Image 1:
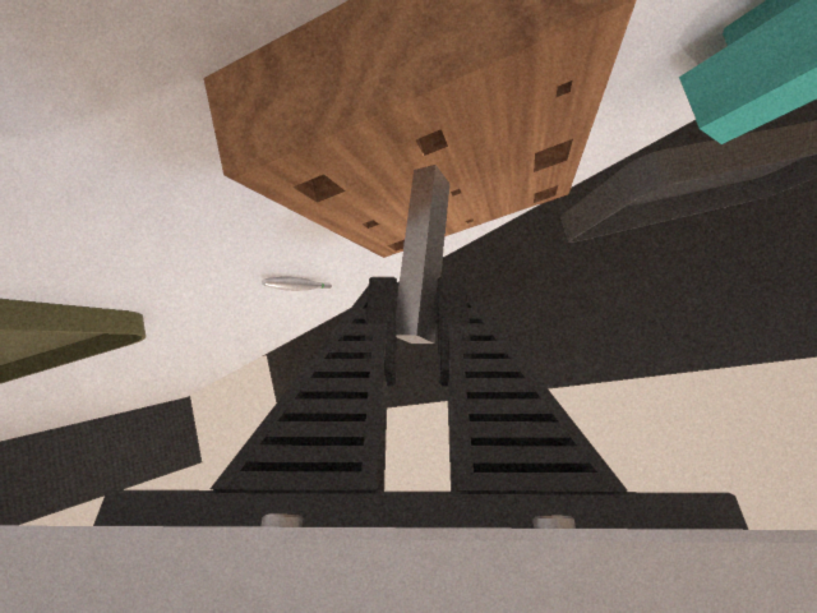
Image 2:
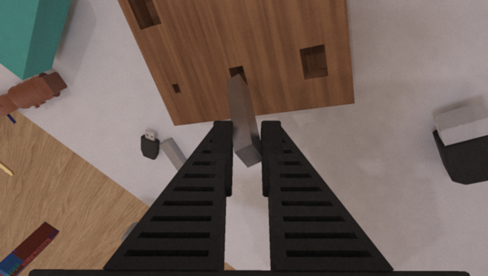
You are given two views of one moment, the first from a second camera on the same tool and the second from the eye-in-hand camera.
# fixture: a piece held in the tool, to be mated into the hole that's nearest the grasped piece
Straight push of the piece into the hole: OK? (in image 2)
Not yet. Tilt the piece's back end 21° left and 8° up in the image, pivoting on its leading end. Twist it 13° clockwise, as seen from its back end. Move the piece 2.5 mm left. Then slide it straight in.

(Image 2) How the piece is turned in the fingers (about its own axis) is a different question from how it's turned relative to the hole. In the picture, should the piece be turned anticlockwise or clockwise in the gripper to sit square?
clockwise

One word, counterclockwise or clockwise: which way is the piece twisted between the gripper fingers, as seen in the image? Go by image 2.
counterclockwise

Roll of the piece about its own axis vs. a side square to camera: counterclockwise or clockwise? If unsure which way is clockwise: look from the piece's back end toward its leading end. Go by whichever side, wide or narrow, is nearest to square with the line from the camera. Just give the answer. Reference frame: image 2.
Counterclockwise
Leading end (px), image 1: (432, 176)
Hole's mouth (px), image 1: (432, 143)
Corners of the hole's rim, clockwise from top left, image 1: (415, 140), (441, 129), (448, 146), (424, 156)
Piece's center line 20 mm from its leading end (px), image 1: (424, 245)
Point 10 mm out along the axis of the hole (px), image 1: (442, 177)
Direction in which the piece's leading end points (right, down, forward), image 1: [0.11, -0.95, 0.28]
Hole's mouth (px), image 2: (238, 76)
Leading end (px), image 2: (237, 84)
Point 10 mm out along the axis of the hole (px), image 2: (231, 84)
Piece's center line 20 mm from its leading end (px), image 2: (242, 111)
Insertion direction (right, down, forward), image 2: [0.27, -0.53, 0.80]
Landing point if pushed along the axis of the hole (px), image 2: (243, 77)
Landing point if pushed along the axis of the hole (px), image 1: (423, 145)
